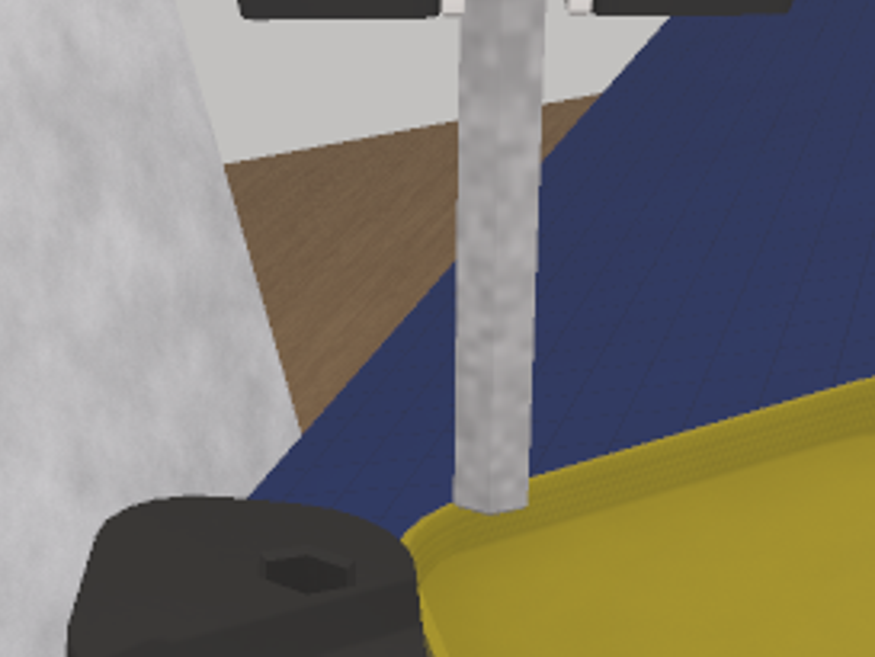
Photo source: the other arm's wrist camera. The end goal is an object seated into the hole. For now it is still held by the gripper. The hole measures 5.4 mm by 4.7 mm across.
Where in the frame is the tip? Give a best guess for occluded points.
[491, 500]

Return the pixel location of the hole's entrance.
[307, 568]

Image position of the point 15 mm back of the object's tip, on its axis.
[497, 235]

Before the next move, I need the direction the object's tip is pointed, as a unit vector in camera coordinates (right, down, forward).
[0.03, 0.88, 0.48]

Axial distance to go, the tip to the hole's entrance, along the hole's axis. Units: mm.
5 mm

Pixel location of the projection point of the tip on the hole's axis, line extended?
[315, 487]

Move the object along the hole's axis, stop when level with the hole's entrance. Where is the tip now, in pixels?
[477, 580]

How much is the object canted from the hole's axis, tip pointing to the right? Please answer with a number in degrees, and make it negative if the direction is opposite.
+7

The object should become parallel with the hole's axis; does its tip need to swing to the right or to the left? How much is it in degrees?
7 degrees left

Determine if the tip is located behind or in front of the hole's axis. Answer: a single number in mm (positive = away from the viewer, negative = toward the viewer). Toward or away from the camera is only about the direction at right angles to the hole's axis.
+1

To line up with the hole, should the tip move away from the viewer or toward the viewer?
Toward

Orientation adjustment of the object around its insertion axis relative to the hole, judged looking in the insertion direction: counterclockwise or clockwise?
counterclockwise

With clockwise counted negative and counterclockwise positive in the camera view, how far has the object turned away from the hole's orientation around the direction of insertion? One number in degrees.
-7°

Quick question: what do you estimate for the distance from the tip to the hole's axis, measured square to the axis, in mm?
10
